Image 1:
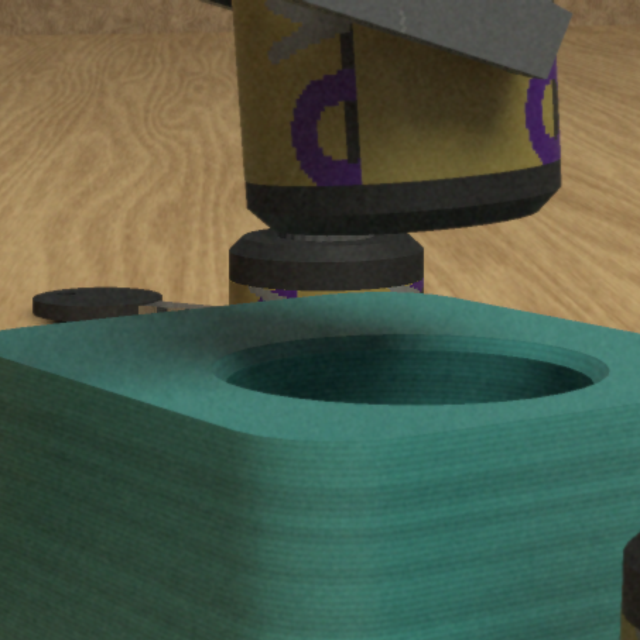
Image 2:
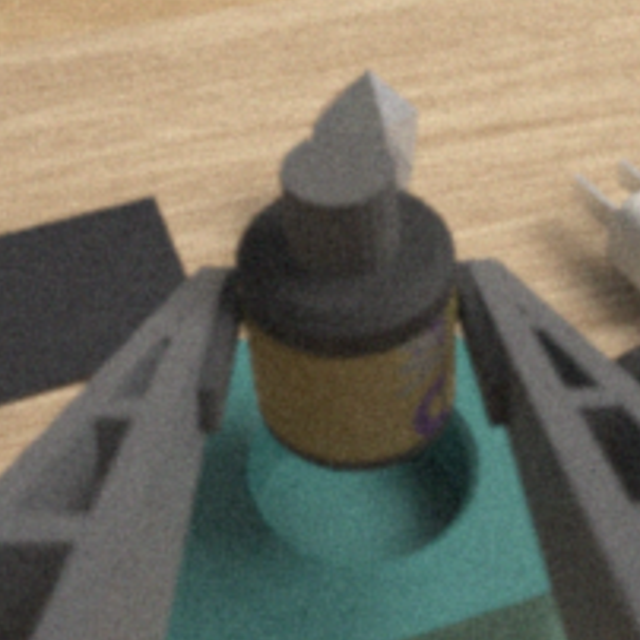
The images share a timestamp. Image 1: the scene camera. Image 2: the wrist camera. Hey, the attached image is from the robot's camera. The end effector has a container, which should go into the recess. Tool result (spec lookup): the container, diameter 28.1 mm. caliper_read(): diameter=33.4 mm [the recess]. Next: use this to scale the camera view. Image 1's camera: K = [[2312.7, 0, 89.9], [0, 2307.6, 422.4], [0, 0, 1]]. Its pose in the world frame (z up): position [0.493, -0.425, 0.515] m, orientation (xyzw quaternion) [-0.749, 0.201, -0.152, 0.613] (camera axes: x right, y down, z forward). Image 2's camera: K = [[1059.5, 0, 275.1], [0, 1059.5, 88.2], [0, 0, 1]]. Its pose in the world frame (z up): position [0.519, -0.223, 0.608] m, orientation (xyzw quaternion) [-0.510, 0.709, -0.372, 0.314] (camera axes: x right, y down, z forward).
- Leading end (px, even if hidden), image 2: (355, 395)
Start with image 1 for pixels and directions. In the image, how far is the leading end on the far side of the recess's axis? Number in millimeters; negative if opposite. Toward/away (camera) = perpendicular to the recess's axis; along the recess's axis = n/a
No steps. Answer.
-0.2
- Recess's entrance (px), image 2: (357, 456)
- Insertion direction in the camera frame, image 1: [0.02, 0.98, 0.20]
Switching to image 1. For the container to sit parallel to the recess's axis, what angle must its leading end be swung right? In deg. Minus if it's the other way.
-4
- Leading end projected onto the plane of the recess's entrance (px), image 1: (402, 367)
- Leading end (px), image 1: (403, 217)
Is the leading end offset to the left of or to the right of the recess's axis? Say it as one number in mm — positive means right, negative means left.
-0.5
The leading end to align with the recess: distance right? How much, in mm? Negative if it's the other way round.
0.5
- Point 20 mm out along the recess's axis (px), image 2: (354, 361)
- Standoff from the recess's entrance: 13.7 mm
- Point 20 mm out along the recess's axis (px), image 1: (410, 148)
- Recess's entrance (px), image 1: (408, 366)
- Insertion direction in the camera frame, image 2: [0.07, 0.85, 0.53]
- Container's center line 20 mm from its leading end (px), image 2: (347, 297)
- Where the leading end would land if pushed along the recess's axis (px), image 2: (358, 459)
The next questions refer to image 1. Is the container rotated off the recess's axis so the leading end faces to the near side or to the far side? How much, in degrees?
0 degrees
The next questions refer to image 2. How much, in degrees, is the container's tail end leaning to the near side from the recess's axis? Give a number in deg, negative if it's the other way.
3
